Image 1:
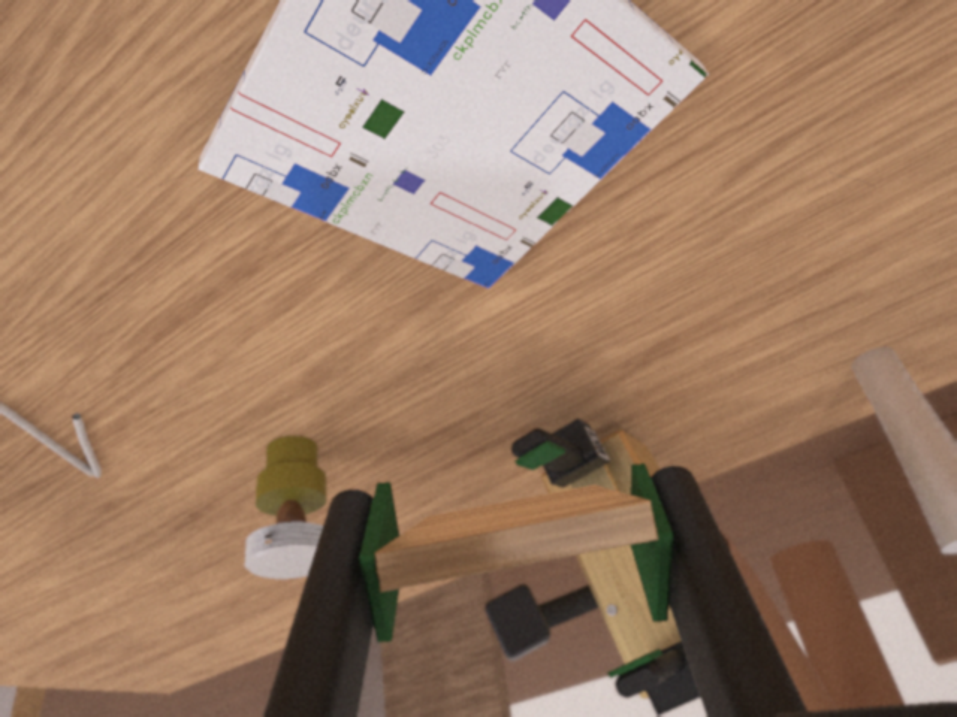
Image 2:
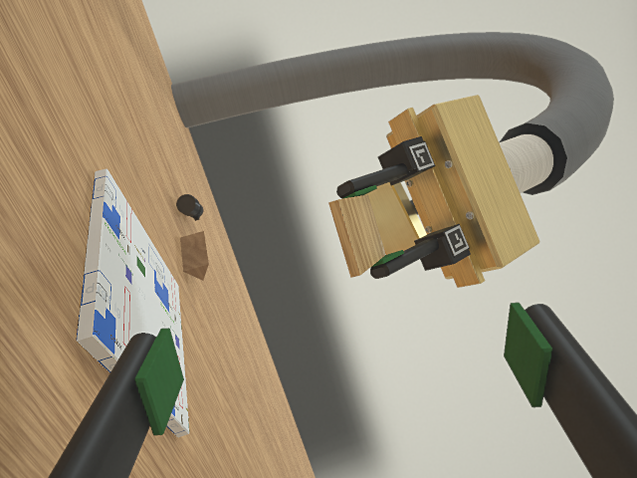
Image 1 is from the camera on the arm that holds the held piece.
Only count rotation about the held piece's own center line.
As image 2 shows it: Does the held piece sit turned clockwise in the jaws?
yes
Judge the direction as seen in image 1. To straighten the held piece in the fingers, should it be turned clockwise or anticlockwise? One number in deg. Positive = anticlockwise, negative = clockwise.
-6
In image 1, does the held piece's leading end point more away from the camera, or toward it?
away
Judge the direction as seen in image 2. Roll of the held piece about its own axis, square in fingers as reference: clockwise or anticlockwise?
clockwise
